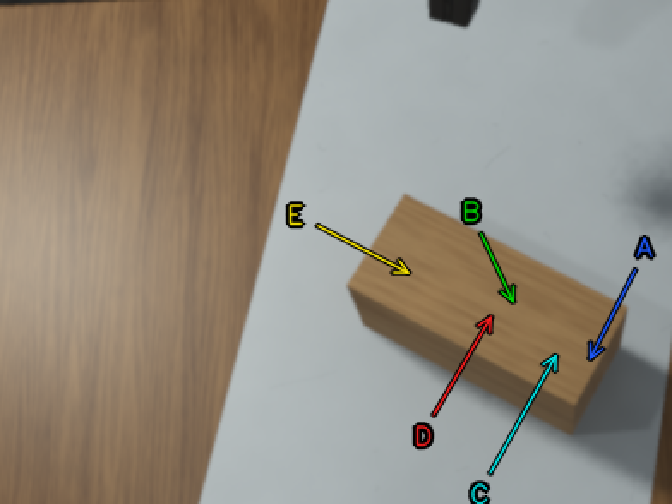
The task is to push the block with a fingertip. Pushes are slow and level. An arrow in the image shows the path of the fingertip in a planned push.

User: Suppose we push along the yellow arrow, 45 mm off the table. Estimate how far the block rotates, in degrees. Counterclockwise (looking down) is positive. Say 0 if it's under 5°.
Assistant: 0
